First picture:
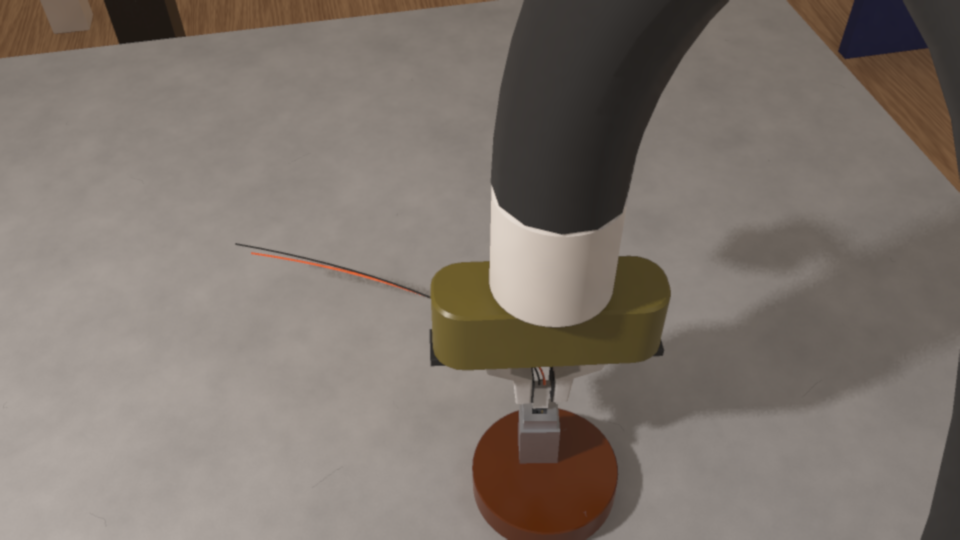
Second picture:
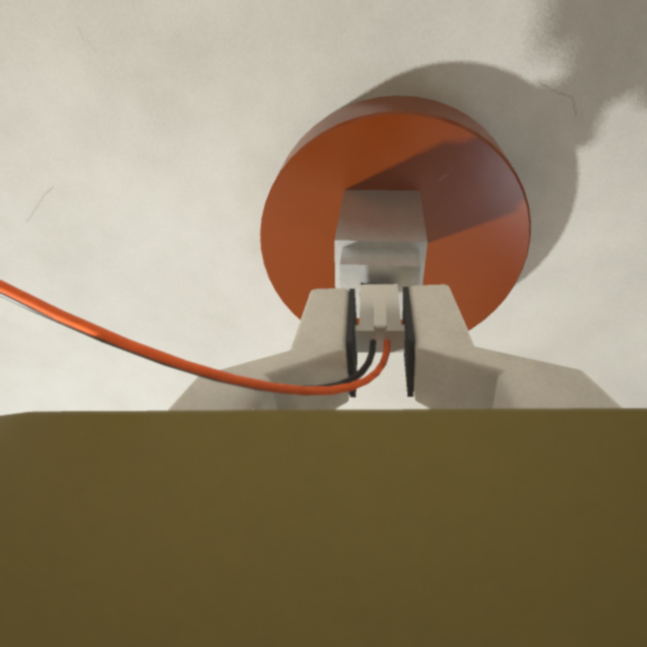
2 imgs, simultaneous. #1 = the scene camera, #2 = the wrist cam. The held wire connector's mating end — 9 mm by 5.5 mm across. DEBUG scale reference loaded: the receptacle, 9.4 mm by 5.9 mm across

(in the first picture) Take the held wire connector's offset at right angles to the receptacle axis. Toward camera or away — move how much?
1.7 mm toward the camera.

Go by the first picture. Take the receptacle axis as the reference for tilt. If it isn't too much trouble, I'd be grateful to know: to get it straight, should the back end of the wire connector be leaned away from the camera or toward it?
Toward

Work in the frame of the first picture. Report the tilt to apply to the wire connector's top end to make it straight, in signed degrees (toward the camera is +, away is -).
+2°

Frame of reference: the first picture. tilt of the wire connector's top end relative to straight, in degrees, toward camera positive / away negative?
-2°
